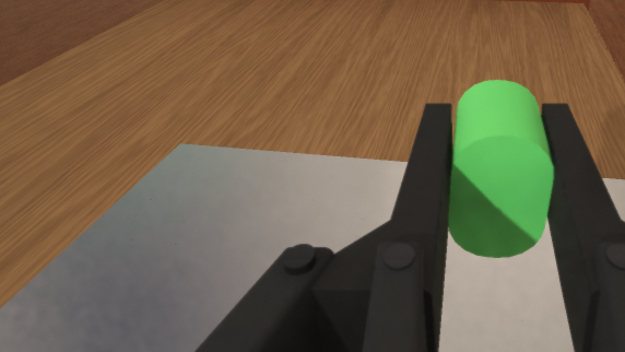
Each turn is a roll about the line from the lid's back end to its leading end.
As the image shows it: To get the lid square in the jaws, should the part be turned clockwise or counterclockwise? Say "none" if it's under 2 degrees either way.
counterclockwise
